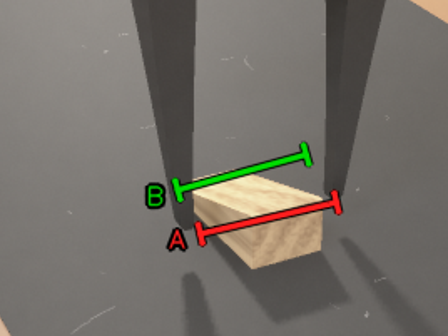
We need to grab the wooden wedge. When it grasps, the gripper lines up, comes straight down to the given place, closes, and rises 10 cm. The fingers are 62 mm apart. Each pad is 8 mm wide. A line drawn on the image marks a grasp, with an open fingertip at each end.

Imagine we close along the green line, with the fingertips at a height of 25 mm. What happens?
The fingers miss it, and close on air.
